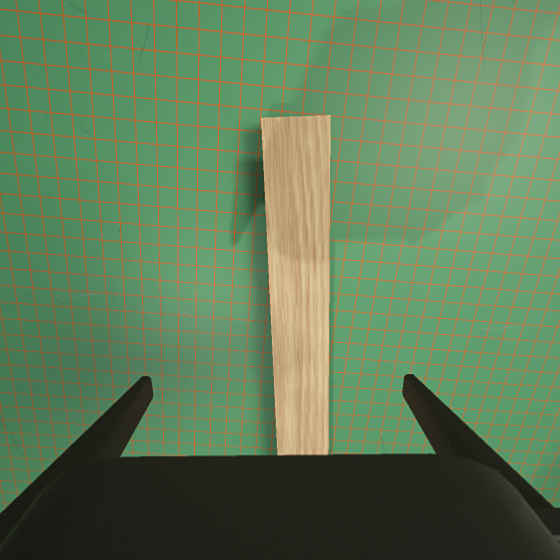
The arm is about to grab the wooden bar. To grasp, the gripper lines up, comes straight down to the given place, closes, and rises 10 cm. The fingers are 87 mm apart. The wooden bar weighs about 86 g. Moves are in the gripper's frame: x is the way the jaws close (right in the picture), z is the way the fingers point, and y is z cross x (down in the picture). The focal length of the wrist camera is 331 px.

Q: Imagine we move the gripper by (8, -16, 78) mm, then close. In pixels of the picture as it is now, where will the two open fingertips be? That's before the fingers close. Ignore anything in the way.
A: (214, 278) and (369, 277)

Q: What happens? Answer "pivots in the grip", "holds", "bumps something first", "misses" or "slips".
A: holds
